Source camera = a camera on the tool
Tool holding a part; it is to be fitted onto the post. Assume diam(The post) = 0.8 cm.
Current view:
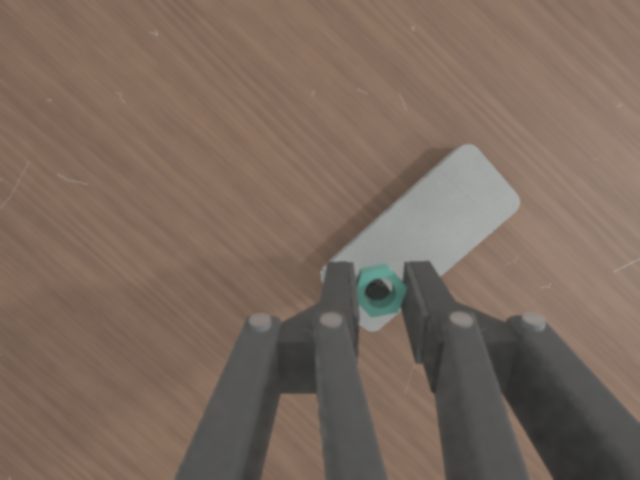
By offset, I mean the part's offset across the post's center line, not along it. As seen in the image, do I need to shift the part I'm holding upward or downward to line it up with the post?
downward
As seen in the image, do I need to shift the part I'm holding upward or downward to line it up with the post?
downward
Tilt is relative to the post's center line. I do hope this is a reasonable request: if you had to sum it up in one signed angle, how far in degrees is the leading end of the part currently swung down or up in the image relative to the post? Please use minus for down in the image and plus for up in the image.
+4.7°
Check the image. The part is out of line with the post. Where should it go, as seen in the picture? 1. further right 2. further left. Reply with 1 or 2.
1
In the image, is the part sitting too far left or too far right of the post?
Left
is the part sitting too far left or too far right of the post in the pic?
too far left
